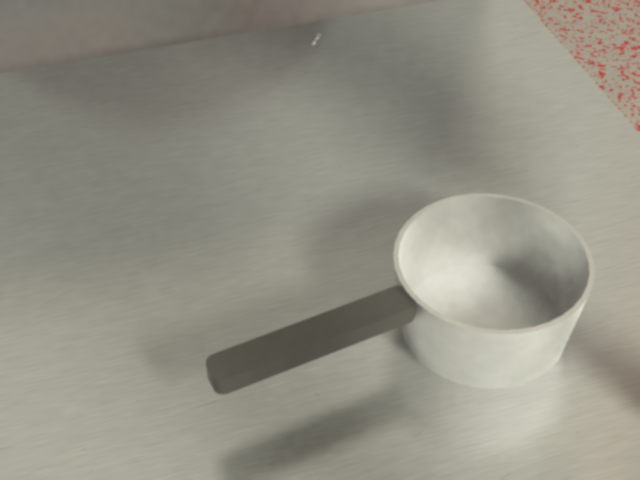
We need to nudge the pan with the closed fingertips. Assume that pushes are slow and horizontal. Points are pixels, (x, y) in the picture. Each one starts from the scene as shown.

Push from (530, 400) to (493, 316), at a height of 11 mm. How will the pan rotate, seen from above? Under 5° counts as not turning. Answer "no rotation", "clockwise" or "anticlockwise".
anticlockwise

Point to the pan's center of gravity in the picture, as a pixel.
(475, 303)

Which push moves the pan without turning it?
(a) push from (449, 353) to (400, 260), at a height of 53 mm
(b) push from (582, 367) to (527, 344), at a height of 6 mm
(b)

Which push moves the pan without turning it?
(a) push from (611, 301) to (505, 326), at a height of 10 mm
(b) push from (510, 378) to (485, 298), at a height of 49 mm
(b)
